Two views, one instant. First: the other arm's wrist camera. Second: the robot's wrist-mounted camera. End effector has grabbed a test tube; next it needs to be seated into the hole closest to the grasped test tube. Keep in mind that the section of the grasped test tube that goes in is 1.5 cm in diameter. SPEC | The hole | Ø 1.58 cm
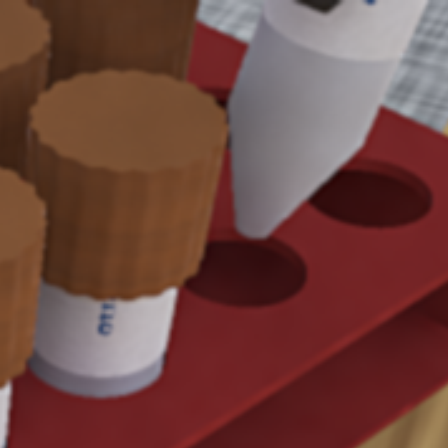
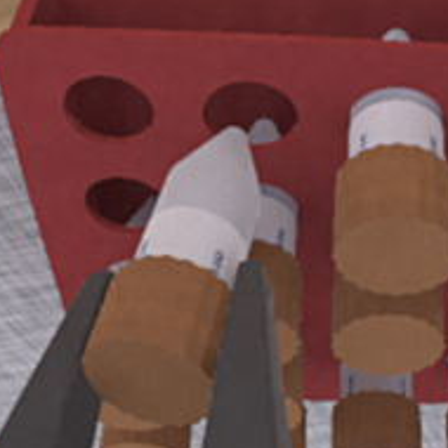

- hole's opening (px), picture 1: [238, 266]
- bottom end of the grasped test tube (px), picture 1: [251, 229]
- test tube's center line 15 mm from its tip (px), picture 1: [300, 108]
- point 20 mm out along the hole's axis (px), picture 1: [275, 107]
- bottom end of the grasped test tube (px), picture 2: [235, 136]
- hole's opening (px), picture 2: [250, 117]
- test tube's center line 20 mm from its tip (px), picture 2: [203, 224]
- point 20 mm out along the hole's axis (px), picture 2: [238, 211]
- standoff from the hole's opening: 3.7 mm
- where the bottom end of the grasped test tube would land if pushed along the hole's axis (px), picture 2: [237, 120]
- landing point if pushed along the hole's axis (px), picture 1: [245, 256]
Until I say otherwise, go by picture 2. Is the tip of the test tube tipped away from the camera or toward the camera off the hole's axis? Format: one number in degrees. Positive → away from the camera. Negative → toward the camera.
4
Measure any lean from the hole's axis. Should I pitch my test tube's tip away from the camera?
No.
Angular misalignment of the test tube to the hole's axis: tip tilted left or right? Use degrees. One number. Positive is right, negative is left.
8
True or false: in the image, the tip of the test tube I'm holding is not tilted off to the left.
True
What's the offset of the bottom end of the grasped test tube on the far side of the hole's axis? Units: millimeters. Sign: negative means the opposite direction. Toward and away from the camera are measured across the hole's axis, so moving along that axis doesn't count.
1.1
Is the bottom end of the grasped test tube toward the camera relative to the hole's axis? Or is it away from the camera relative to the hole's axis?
away
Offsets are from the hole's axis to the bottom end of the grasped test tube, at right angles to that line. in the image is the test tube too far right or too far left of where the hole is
too far left
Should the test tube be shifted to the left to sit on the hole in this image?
No
